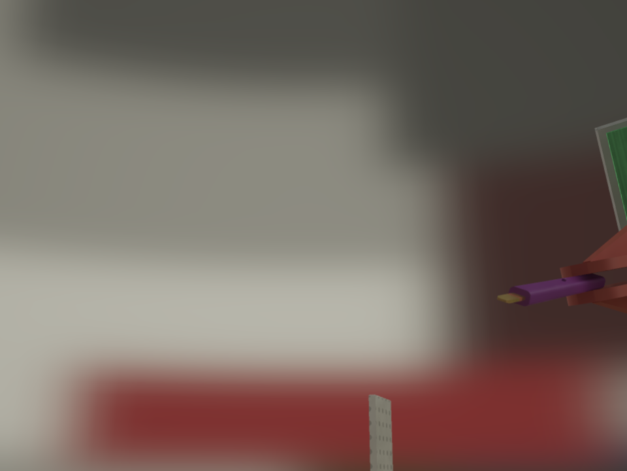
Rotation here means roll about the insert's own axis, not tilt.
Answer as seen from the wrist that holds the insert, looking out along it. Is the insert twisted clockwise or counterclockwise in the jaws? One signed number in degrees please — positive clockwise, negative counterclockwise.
-27

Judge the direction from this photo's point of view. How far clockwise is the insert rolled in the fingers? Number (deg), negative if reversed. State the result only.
27

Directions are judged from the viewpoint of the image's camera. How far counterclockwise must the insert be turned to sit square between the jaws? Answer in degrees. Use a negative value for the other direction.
27

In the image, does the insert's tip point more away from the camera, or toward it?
Toward
